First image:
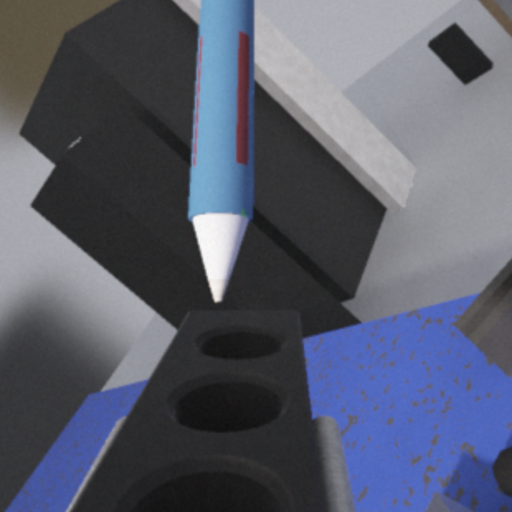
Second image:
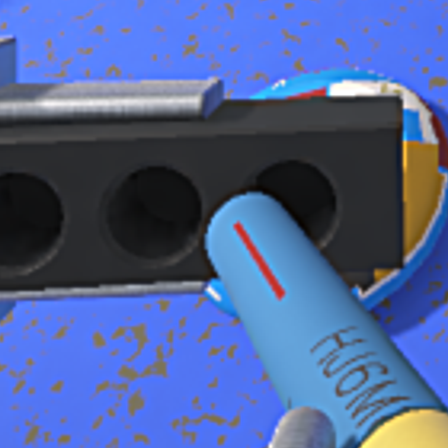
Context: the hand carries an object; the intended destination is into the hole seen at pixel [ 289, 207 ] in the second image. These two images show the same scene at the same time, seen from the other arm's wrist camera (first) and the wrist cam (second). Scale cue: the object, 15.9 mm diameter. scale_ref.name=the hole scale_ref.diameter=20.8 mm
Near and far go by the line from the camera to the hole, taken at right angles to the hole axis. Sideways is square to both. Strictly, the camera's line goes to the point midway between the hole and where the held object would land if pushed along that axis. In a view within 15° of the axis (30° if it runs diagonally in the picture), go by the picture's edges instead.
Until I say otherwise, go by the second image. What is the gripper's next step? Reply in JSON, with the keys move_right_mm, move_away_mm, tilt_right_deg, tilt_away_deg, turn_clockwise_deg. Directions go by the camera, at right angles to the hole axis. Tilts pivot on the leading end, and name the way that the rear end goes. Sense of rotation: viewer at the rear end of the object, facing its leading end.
{"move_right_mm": 11.8, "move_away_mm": -0.2, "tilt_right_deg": -17, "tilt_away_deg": 9, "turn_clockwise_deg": 0}

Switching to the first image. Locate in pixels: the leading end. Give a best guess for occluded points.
(218, 301)

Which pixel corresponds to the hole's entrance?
(241, 340)

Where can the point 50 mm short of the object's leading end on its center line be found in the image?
(224, 106)

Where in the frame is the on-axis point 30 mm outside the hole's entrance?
(241, 221)

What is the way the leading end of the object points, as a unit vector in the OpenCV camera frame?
[0.01, 0.93, -0.38]

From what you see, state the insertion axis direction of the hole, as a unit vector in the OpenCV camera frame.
[0.00, 1.00, -0.05]

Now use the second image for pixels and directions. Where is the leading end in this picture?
(231, 208)

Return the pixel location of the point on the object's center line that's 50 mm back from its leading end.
(283, 289)

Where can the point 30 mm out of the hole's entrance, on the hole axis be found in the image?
(273, 256)

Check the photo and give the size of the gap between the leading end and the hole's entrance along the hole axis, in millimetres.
13 mm

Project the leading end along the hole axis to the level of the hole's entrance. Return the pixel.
(240, 190)

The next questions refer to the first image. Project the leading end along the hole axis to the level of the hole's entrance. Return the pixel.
(217, 357)

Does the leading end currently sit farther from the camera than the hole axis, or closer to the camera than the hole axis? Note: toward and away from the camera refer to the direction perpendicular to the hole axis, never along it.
closer

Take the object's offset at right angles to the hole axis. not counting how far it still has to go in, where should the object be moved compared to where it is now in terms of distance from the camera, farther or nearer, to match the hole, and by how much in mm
farther, 10 mm
